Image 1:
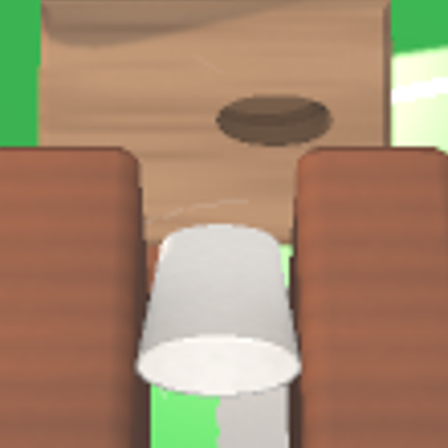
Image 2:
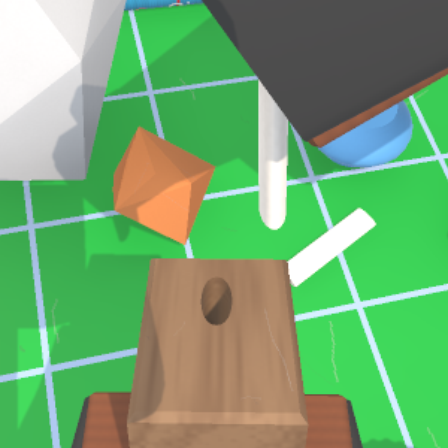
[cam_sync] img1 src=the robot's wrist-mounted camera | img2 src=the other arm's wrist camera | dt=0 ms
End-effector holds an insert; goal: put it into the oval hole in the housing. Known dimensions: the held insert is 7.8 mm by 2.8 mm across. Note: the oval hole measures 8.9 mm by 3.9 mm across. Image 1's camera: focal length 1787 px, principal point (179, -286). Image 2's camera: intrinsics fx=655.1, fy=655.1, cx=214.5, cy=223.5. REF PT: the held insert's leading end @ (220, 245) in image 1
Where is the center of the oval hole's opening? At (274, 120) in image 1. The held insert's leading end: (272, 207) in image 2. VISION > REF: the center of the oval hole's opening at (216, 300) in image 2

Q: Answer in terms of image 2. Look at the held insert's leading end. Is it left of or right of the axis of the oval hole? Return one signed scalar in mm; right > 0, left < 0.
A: 5.9
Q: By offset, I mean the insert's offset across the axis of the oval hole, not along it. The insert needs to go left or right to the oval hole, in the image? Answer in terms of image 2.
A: Left
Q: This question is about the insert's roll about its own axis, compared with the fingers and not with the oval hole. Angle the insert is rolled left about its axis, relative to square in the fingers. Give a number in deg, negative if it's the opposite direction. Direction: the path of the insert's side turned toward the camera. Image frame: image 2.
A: 0
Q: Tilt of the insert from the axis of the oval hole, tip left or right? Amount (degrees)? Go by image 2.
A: right, 3°
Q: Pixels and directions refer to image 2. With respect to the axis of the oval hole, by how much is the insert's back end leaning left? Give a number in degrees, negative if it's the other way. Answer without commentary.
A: 3
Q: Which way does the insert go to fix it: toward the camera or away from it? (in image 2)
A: Away from the camera, 4.4 mm.
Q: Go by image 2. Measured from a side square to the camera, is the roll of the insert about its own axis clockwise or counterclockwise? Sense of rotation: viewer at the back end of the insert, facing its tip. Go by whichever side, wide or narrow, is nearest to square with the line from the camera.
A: counterclockwise
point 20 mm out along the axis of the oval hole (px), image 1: (291, 165)
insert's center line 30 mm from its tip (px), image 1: (218, 345)
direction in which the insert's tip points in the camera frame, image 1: [0.03, 0.13, 0.99]
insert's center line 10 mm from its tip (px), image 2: (273, 122)
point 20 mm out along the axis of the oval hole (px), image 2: (217, 160)
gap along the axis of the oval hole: 17.1 mm
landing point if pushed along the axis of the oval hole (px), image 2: (264, 326)
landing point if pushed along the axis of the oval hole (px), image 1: (214, 197)
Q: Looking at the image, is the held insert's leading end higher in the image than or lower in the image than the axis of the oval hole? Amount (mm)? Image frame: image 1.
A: lower, 5.8 mm
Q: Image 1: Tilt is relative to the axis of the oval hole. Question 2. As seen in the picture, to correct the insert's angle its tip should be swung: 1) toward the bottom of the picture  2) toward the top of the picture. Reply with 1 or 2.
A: 2
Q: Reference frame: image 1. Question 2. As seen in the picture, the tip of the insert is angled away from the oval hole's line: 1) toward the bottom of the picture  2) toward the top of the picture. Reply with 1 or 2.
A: 1
